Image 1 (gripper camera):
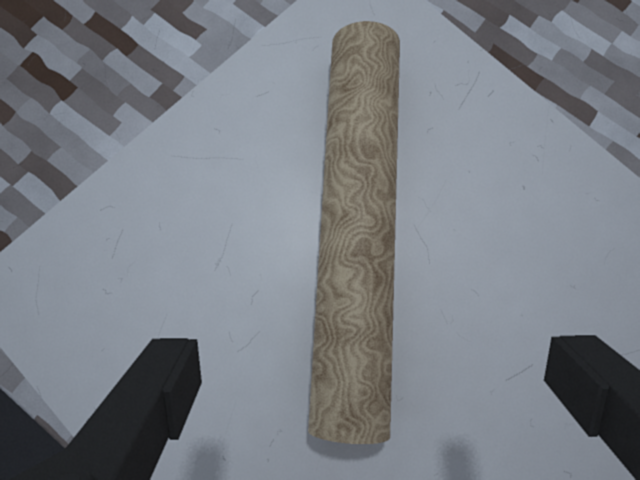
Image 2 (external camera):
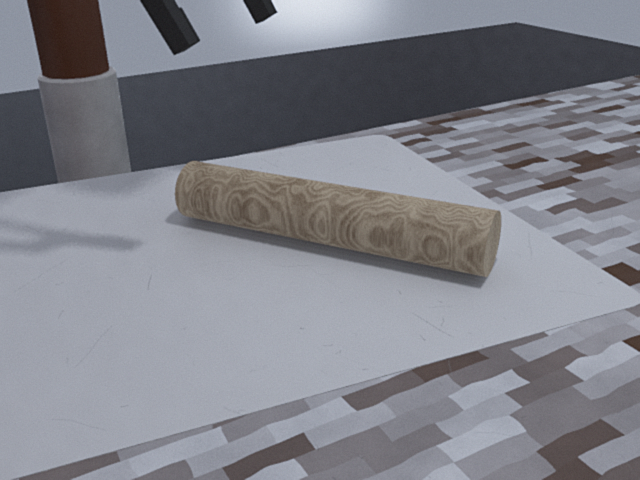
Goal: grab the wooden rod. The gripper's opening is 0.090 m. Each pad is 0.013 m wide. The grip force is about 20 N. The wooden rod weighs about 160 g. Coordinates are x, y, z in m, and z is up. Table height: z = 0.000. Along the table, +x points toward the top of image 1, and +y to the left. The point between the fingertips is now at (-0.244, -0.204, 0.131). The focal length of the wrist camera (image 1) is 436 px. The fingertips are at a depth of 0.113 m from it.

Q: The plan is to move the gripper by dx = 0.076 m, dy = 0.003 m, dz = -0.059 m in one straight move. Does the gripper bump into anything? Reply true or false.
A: false

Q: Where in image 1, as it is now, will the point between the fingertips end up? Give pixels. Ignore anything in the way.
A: (346, 167)

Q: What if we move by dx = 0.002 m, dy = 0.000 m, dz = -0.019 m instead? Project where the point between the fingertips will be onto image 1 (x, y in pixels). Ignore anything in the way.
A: (365, 349)

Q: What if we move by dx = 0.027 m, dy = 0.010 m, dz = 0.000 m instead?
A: (334, 258)

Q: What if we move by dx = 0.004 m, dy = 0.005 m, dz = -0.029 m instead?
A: (347, 340)

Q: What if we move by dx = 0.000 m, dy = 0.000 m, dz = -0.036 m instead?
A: (360, 353)

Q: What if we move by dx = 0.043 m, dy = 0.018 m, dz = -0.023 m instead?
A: (308, 222)

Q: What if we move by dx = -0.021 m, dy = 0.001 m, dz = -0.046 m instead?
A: (355, 413)

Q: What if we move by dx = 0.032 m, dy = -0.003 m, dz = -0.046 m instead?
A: (363, 264)
